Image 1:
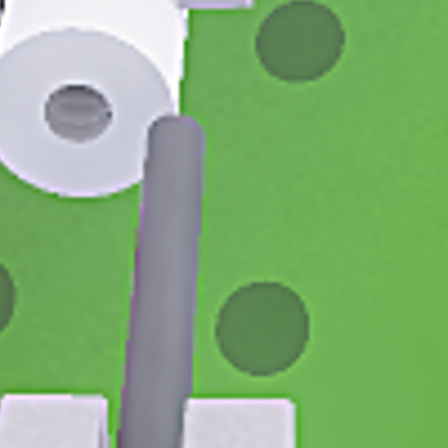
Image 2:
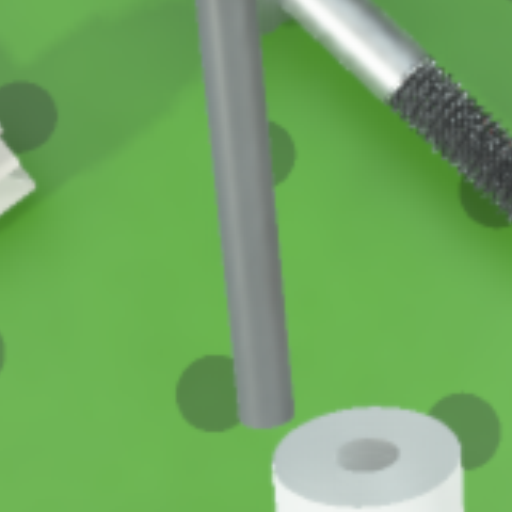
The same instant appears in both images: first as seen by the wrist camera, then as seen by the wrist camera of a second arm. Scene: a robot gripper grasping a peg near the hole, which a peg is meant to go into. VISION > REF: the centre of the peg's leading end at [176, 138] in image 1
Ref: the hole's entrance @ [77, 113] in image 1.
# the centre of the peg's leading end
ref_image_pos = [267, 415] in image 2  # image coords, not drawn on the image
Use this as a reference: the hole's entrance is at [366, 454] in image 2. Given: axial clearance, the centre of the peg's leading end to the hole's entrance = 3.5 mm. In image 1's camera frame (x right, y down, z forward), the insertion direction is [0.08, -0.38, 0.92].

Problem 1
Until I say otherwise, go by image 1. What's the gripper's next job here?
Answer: Shift the peg 7.5 mm to the left and 1.4 mm away from the viewer. Then slide it straight in.
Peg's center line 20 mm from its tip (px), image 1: [162, 313]
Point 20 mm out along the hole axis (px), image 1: [47, 273]
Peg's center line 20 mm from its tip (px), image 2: [243, 173]
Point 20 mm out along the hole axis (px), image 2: [351, 219]
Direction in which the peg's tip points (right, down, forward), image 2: [0.06, 0.94, 0.33]
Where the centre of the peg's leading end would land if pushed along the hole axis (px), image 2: [270, 454]
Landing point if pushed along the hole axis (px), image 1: [178, 112]
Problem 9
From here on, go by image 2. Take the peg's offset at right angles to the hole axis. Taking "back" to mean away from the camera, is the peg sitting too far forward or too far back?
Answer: too far back
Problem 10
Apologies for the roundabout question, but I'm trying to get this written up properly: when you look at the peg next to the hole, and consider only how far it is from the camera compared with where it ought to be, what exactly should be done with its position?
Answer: Move it closer to the camera
